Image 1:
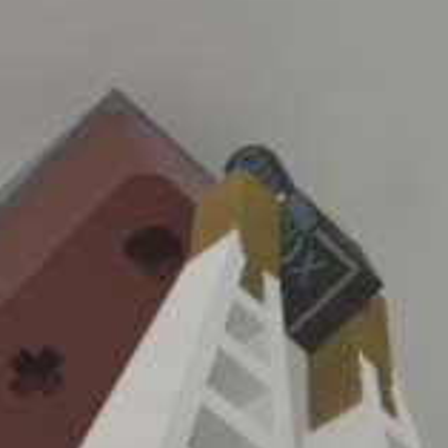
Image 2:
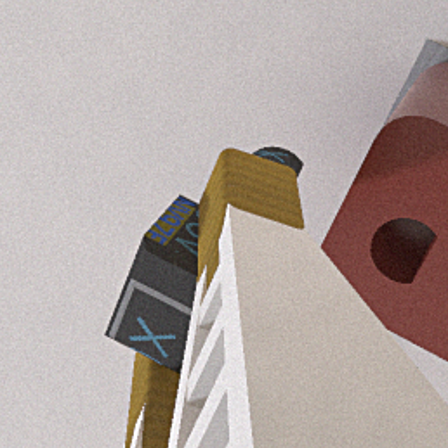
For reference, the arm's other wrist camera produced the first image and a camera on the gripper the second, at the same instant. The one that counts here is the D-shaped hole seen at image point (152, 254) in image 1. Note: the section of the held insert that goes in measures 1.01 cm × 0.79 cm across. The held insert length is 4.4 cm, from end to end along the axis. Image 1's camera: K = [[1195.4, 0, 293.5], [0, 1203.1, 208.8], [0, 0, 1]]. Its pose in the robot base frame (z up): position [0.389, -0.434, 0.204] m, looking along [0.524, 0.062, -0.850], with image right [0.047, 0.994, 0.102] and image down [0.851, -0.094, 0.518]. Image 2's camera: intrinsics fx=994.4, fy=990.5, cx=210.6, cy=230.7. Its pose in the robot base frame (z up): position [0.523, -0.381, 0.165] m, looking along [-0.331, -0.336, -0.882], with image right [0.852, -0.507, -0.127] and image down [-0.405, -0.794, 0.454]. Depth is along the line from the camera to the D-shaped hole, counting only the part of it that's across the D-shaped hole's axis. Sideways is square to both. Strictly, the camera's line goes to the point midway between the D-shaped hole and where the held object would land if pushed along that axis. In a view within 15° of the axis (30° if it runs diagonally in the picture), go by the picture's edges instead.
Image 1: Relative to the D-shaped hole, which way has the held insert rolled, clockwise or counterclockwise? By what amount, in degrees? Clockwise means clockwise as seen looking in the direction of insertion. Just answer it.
0.0°
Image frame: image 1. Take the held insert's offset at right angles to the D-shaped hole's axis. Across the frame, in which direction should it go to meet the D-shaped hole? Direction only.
left
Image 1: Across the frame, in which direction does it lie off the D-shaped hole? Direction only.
right
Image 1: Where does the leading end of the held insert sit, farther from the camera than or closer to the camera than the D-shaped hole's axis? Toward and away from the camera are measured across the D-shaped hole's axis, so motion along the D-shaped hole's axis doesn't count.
closer
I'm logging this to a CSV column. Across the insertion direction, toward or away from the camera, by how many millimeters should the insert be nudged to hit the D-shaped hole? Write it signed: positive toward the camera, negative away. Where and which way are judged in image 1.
-5.0
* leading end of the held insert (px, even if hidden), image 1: (252, 173)
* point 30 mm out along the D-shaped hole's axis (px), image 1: (187, 338)
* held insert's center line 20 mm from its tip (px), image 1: (277, 221)
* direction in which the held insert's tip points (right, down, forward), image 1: [-0.22, -0.39, 0.89]
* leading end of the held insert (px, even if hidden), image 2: (275, 178)
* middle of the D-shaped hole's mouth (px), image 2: (405, 251)
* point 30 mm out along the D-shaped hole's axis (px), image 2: (363, 346)
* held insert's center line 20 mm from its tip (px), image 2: (238, 232)
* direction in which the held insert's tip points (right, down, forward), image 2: [0.30, -0.40, 0.87]
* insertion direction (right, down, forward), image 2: [0.34, -0.36, 0.87]
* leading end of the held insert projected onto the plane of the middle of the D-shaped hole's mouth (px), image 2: (279, 174)
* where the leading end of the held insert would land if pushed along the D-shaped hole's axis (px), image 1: (249, 169)
